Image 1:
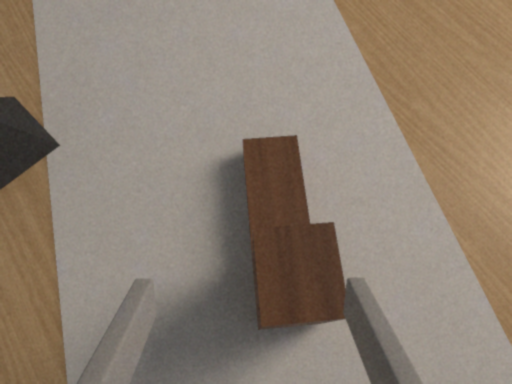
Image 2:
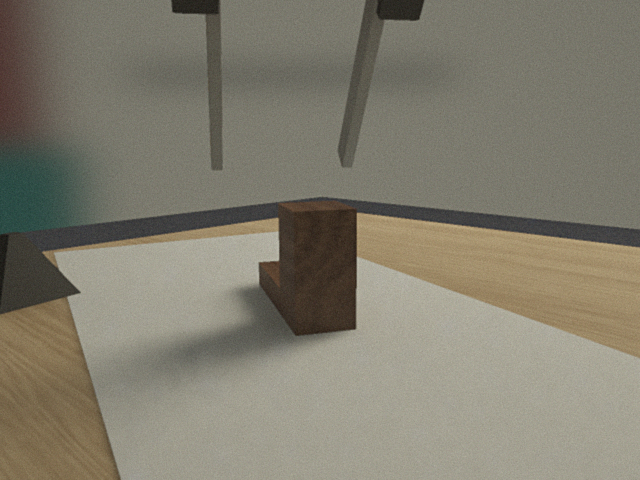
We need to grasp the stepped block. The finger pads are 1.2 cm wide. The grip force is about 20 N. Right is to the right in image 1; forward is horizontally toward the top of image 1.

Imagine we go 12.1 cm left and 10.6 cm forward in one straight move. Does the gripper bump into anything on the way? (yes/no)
no
